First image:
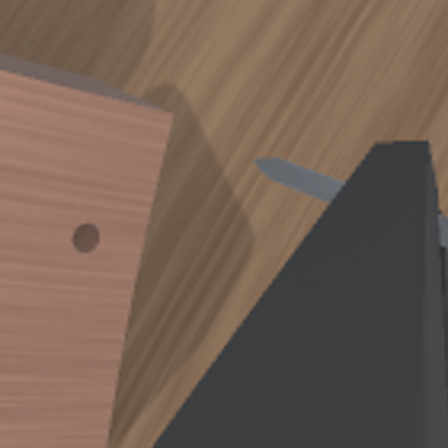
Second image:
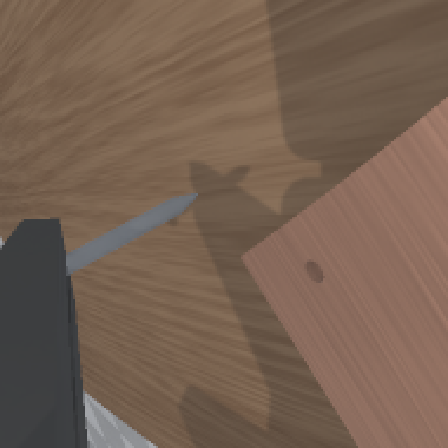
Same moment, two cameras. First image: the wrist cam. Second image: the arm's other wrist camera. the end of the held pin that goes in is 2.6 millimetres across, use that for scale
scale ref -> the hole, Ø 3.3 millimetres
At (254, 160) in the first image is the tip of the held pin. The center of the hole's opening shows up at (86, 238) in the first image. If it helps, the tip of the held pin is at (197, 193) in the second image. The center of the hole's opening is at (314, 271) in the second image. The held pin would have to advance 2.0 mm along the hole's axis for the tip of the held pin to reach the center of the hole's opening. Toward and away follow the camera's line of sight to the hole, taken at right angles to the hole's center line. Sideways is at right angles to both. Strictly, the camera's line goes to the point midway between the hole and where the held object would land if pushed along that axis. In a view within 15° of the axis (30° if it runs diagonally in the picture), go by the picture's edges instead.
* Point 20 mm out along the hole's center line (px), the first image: (184, 311)
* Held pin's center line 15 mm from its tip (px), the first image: (339, 193)
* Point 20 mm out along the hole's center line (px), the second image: (191, 353)
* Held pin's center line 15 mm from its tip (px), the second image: (112, 240)
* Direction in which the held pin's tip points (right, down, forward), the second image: [0.82, -0.39, 0.41]
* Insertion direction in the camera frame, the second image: [0.83, -0.37, 0.42]
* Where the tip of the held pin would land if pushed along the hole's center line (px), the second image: (208, 188)
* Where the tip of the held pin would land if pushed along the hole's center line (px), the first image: (244, 156)
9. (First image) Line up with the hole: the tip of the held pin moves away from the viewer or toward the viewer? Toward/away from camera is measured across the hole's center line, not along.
Toward
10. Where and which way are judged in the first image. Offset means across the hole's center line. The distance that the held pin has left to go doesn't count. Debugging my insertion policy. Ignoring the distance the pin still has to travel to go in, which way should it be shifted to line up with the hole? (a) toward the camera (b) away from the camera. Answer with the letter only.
a
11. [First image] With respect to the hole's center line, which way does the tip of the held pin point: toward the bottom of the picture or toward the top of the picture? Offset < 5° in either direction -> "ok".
ok
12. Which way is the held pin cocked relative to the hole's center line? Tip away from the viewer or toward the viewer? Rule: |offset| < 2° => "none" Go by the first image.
none
